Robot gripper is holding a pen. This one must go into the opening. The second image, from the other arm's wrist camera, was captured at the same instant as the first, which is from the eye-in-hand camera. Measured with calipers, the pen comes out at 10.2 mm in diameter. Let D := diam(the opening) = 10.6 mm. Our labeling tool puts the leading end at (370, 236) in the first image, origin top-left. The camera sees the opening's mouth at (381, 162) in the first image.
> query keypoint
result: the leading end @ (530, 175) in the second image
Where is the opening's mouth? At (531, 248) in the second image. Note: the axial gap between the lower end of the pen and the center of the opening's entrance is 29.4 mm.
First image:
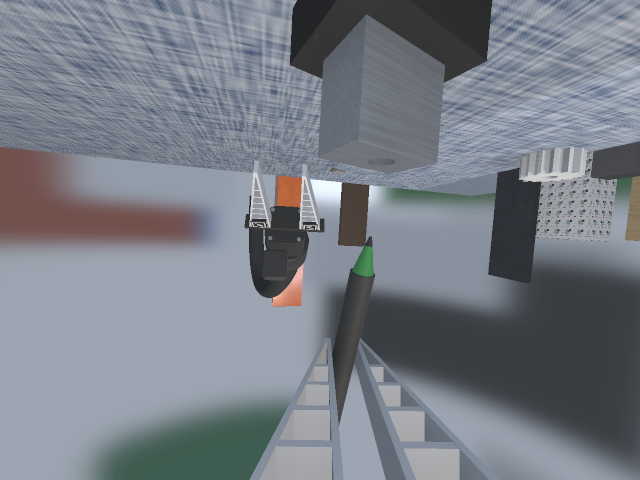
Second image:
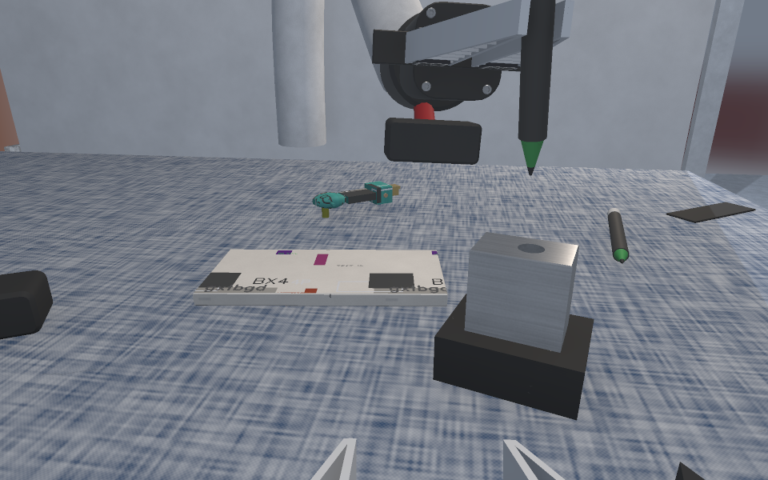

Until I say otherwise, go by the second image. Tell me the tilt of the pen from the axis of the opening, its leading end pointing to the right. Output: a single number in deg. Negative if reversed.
3
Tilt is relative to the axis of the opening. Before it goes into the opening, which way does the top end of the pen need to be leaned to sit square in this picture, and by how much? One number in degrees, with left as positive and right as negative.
-3°
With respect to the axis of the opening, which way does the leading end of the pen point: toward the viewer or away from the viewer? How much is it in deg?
12° away
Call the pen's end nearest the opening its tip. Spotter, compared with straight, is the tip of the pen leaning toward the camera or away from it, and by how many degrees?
Away from the camera, 12°
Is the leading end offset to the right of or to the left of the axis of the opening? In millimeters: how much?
3.1 mm left
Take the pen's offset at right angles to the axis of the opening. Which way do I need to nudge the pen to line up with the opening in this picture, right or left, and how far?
Right, 3.1 mm
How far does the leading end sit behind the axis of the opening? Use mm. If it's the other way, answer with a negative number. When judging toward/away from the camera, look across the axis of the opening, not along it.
1.0
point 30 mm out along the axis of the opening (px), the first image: (375, 238)
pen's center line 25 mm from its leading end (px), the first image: (357, 294)
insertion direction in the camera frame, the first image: [0.06, -1.00, -0.05]
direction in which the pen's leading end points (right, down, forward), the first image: [0.17, -0.96, -0.22]
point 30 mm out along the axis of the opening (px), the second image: (539, 174)
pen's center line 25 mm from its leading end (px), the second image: (533, 110)
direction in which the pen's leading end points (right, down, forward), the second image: [0.11, 0.86, 0.50]
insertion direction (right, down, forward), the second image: [0.00, 0.94, 0.34]
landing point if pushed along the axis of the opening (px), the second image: (523, 246)
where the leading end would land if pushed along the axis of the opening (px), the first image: (376, 160)
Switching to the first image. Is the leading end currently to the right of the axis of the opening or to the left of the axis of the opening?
left
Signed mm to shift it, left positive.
-2.0 mm
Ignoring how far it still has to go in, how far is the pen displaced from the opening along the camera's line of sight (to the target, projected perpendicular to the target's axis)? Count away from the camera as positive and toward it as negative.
-2.6 mm
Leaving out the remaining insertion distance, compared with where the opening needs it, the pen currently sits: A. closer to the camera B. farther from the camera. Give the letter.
A
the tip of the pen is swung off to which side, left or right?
right
